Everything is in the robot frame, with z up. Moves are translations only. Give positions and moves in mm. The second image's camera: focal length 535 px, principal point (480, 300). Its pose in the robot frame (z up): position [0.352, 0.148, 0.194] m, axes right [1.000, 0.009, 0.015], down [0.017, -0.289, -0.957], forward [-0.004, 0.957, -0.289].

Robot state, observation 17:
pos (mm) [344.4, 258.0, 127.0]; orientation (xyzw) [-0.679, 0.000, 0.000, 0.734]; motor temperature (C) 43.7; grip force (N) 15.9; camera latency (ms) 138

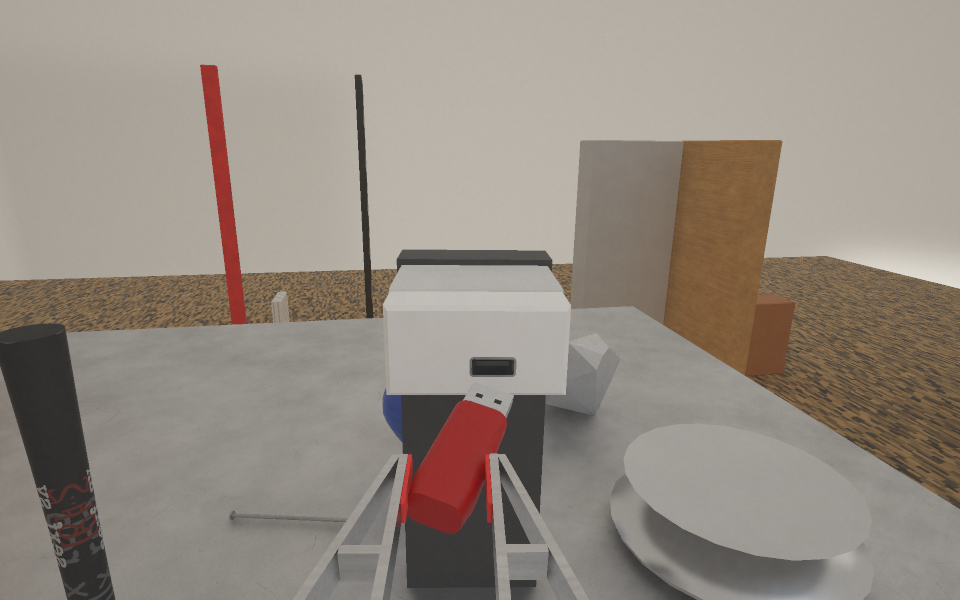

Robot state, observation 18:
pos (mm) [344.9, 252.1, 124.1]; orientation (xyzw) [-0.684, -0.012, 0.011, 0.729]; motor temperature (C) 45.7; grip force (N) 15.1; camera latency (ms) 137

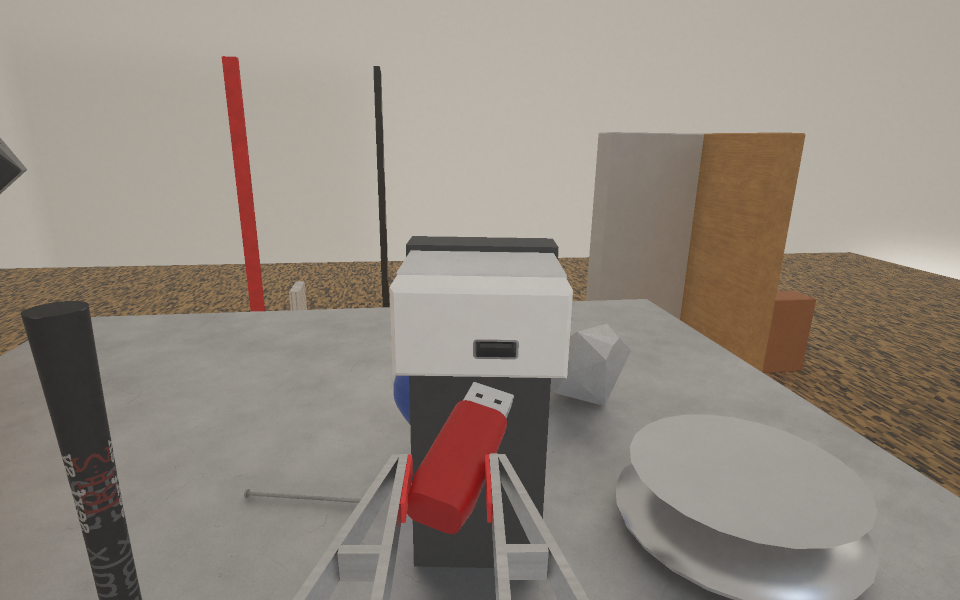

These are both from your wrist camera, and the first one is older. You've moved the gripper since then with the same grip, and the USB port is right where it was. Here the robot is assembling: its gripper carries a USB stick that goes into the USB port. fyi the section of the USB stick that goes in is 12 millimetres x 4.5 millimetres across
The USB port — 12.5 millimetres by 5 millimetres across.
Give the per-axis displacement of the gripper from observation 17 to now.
[0.5, -5.9, -2.9]
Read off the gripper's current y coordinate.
252.1
